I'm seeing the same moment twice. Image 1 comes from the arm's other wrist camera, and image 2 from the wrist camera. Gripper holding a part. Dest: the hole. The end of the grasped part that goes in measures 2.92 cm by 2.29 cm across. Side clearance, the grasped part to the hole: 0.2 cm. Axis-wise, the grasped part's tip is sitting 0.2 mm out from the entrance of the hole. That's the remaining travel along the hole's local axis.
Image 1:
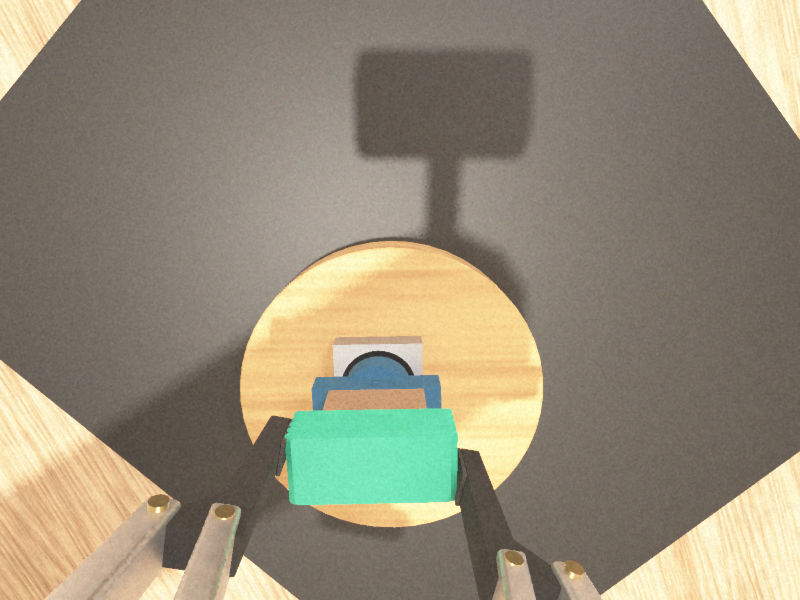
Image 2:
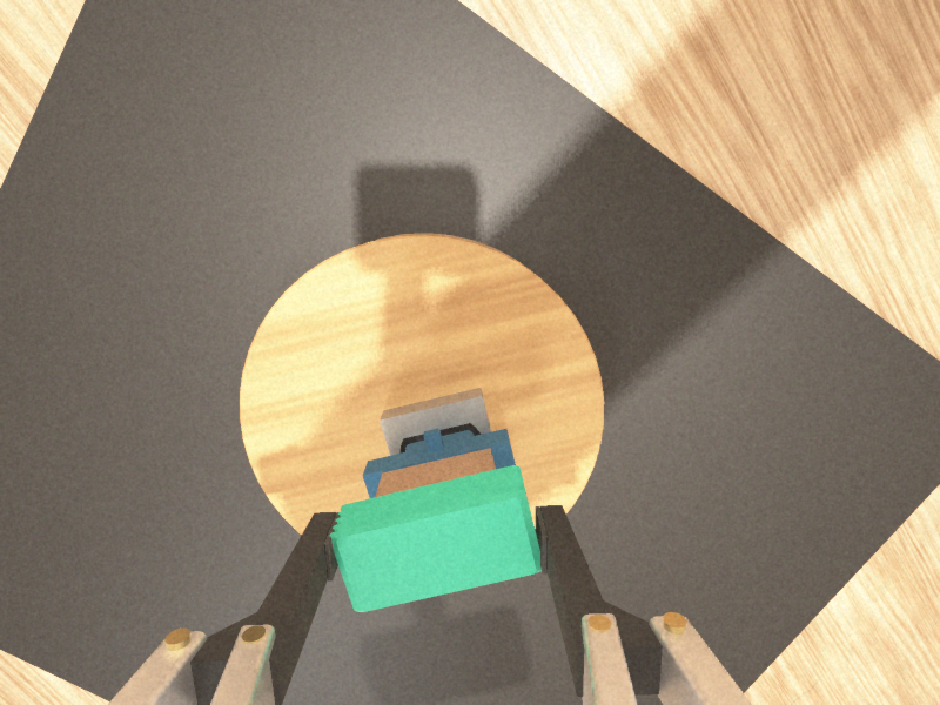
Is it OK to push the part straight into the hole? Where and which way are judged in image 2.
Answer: Yes. It's lined up and straight, so slide it straight in.

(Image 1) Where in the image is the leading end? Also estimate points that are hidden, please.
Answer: [378, 386]

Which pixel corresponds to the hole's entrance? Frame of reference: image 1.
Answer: [378, 385]

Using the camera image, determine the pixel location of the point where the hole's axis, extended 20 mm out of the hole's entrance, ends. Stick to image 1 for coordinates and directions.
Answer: [377, 406]

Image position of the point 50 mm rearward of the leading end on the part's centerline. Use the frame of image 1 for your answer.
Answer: [373, 446]

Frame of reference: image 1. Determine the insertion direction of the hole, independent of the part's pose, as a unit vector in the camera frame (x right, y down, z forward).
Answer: [-0.01, -0.24, 0.97]

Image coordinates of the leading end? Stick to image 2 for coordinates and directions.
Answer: [443, 455]

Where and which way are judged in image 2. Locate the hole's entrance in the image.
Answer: [443, 455]

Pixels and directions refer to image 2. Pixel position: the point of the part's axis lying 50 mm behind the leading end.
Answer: [439, 527]

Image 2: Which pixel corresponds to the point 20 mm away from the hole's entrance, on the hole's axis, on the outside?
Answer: [441, 480]

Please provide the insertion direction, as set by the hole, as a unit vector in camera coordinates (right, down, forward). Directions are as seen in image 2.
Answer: [-0.02, -0.24, 0.97]

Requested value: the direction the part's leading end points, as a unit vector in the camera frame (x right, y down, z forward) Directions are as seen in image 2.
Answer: [-0.02, -0.24, 0.97]

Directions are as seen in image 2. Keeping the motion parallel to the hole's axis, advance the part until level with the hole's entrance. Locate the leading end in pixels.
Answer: [443, 455]

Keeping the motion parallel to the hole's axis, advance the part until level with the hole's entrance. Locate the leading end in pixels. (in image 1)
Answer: [378, 385]
